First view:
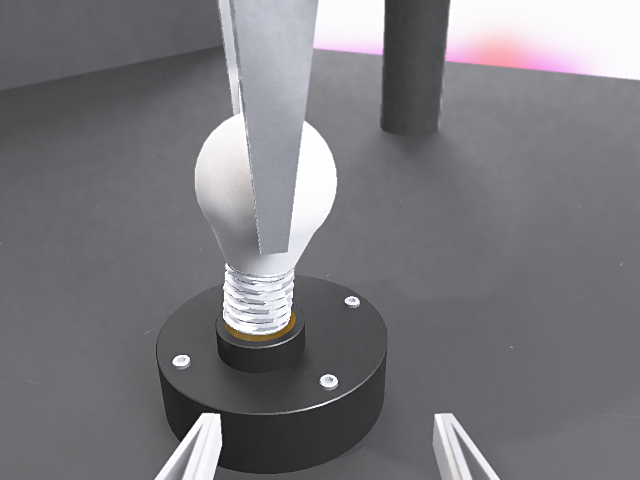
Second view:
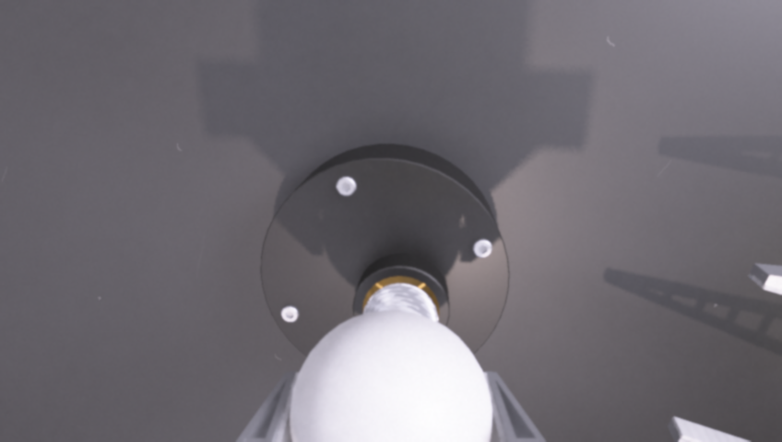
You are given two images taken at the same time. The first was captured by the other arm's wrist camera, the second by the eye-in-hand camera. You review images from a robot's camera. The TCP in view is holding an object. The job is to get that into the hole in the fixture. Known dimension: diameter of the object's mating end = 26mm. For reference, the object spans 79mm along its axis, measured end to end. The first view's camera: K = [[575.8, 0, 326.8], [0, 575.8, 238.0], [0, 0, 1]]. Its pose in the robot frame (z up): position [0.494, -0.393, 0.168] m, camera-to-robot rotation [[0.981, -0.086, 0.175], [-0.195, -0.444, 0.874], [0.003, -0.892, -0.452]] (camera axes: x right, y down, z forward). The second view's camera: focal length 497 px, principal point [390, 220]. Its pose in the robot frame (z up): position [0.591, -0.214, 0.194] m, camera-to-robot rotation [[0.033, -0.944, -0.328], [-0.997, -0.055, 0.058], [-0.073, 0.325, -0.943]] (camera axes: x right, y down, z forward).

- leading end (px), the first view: [256, 317]
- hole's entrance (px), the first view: [260, 319]
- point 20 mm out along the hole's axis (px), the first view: [257, 274]
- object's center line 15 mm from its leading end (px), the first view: [259, 283]
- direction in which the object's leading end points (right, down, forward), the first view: [-0.11, 0.89, 0.44]
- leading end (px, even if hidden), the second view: [400, 316]
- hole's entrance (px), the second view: [400, 311]
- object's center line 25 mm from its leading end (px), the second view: [397, 350]
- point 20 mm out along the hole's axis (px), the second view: [397, 342]
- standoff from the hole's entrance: 1.4 mm
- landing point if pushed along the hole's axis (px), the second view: [400, 314]
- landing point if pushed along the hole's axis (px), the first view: [257, 320]
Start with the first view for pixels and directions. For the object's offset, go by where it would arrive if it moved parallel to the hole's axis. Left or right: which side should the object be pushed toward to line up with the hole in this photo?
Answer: right
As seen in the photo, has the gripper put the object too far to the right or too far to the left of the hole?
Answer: It has put it too far to the left.
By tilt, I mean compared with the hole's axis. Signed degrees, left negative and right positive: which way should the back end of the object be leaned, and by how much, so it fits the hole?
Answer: -6°
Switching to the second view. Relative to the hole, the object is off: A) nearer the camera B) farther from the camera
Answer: B
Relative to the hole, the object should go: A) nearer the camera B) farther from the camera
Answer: A
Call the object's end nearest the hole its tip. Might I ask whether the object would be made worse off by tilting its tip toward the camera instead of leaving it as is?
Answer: No
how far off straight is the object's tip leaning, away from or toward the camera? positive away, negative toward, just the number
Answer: +6°
